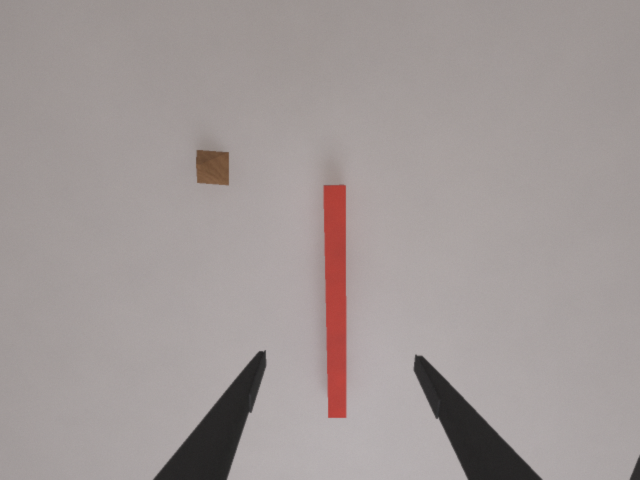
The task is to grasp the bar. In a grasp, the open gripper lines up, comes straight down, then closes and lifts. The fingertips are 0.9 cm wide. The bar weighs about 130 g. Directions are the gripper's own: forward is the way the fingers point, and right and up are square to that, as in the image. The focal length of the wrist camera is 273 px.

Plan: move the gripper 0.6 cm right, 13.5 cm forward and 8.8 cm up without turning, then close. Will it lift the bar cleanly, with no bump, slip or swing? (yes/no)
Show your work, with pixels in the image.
Open fingertips: (300, 184) and (383, 185)
Their height above the table: 0.7 cm
Way in: clear.
The fingers overlap it by 2.3 cm from their tips.
Width at the pads: 1.8 cm
Once gripped, the pads press on it head-on.
Weight: about 130 g
Center of mass: (335, 306), 11.9 cm horizontally from the middle of where it's gripped
The pads can hold that.
Answer: yes
